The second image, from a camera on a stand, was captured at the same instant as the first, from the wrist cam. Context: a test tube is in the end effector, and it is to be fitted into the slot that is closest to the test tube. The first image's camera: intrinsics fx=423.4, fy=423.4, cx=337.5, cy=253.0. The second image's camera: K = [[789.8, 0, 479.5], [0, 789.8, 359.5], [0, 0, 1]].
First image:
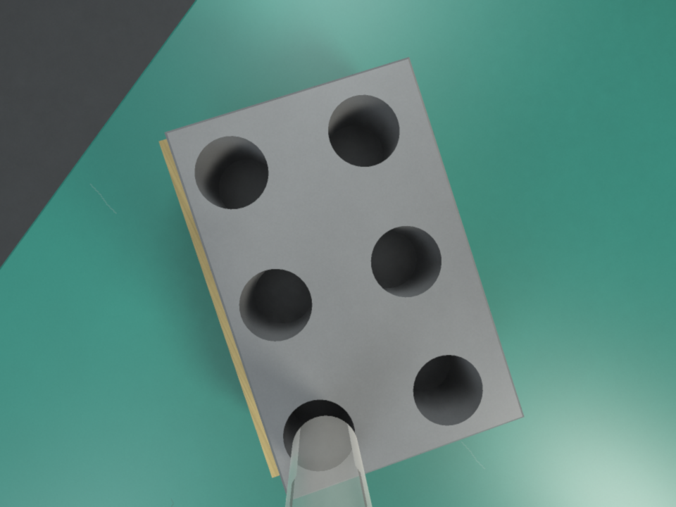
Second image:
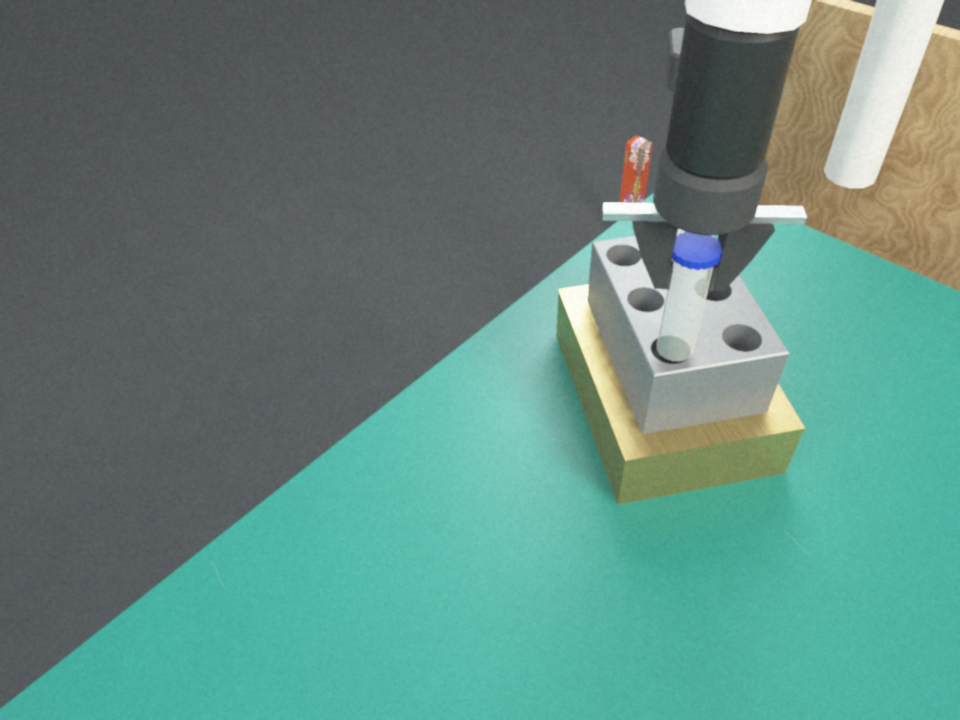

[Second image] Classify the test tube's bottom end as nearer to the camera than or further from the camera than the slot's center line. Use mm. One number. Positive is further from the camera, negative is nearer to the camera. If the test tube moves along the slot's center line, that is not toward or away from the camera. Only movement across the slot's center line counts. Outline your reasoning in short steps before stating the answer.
The second image: tip at (674, 349), slot at (670, 349)
The first image: tip at (325, 447), slot at (319, 435)
Let g be the gap along the axis, d the offset away from the second image's camera, and s the offset to the right in the second image
s ≈ 2.7 mm
In the second image it looks 0.8 mm out along the axis: 0.7 g + 0.71 d = 0.8
In the first image it looks 4.2 mm out along the axis: 0.4 g - 0.9 d + 0.18 s = 4.2
Solving: g = 3.7 mm, d = -2.5 mm
Answer: -2.5
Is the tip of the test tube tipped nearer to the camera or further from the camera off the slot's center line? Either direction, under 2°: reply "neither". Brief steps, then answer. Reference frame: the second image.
Tip at (674, 349)
50 mm back along its center line: (686, 294)
If it were straight, that would be at (686, 294)
The difference has a component of 0.0 px further from the camera
At about 1.04 px/mm, that's 0.0 / 1.04 = 0.0 mm
Its rear end leans asin(0.0 / 50) = 0° that way
Answer: neither
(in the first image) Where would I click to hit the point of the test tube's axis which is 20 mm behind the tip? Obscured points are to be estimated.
(326, 476)
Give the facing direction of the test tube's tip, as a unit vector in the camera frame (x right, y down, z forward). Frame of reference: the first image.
[-0.05, -0.01, 1.00]
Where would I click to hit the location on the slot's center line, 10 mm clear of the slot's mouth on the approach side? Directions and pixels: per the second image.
(672, 339)
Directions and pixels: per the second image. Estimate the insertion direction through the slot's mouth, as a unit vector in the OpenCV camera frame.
[0.03, 0.68, 0.73]
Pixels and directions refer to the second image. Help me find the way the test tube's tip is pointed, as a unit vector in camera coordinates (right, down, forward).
[0.03, 0.68, 0.73]
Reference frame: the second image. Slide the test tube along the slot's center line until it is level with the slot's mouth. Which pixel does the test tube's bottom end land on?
(673, 352)
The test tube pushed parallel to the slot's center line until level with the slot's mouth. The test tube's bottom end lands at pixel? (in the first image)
(325, 443)
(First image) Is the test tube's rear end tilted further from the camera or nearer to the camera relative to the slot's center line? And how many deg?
0°
